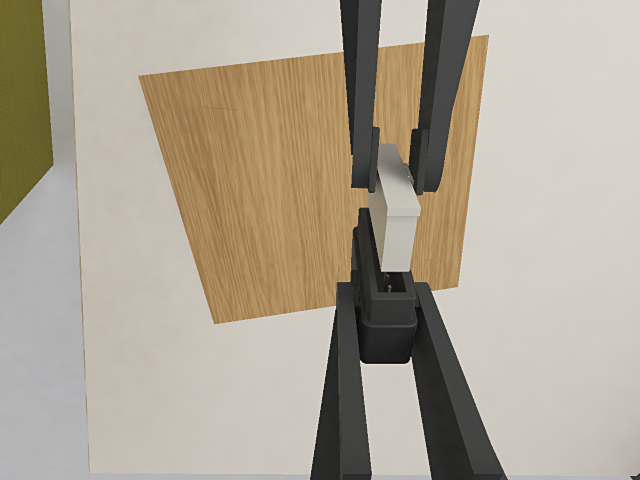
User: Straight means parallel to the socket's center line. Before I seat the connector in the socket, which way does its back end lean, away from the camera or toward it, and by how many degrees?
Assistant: Away from the camera, by 4 degrees.
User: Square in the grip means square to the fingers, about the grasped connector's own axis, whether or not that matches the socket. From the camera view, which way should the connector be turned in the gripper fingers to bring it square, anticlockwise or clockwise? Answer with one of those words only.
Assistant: clockwise
